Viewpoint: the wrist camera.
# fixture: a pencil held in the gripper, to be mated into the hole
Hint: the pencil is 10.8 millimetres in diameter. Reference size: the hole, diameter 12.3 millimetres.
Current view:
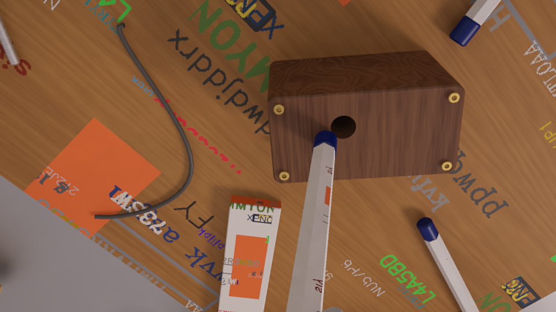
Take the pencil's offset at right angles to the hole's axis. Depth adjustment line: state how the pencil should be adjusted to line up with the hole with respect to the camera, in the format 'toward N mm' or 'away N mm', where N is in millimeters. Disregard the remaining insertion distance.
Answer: toward 3.8 mm
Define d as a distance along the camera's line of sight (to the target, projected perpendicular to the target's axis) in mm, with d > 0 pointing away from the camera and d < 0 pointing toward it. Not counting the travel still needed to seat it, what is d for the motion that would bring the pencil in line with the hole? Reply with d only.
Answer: -3.8
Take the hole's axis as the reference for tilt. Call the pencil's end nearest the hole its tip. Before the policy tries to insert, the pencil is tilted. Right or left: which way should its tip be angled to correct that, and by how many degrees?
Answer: Left, 8.0 degrees
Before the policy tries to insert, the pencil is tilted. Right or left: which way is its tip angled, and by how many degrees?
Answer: Right, 8.0 degrees
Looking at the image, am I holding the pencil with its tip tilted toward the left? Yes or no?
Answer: No
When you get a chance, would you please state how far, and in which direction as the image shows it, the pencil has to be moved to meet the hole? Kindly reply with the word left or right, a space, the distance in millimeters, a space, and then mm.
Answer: right 9.3 mm
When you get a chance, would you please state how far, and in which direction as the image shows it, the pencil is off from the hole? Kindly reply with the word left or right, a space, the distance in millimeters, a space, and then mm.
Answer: left 9.3 mm
